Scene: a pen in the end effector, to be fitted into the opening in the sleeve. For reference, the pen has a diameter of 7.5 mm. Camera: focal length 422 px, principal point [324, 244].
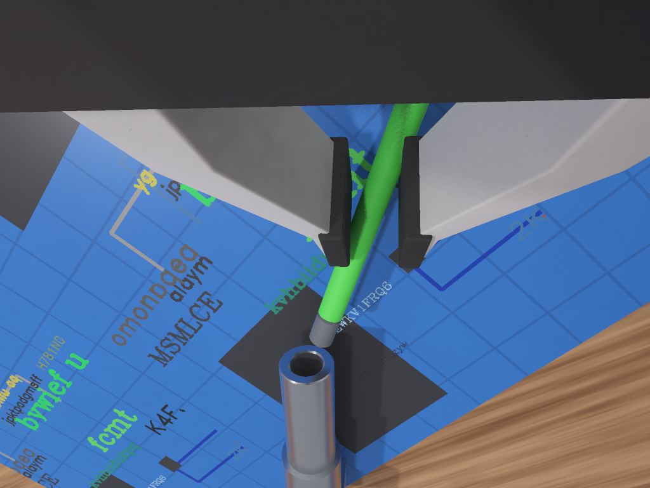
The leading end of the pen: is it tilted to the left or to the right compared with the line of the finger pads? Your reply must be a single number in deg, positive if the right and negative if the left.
-19

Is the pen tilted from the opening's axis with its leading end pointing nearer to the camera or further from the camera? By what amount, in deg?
Further, 1°

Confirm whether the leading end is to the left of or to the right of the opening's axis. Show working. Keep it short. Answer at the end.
Leading end at [319, 341], opening at [306, 363]
Gap along the axis ≈ 7.5 mm
Pushed straight in, it lands at [320, 359]
Its miss has a component of 14.1 px to the right
Scale that way ≈ 3.12 px/mm
Offset = 14.1 / 3.12 = 4.5 mm
Answer: Right

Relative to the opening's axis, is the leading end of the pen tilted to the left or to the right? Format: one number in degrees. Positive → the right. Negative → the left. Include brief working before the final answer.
Leading end at [319, 341]
50 mm back along its center line: [374, 199]
If it were straight, that would be at [314, 190]
The difference has a component of 59.8 px to the right
At about 3.83 px/mm, that's 59.8 / 3.83 = 15.6 mm
Its tail end leans asin(15.6 / 50) = 18° that way, so its leading end points to the left
Answer: -18

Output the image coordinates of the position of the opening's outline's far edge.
[306, 351]

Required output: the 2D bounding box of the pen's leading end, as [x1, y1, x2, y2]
[311, 335, 328, 347]

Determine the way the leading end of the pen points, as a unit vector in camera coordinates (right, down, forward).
[-0.29, 0.85, 0.45]

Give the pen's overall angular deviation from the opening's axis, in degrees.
18°

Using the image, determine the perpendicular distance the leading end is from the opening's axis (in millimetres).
4.7 mm
